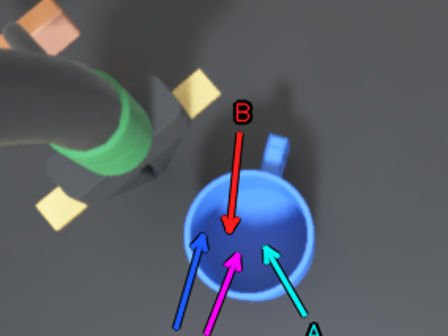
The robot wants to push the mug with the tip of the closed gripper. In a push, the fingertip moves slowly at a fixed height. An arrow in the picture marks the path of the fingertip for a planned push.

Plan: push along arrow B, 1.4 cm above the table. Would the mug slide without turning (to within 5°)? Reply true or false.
false
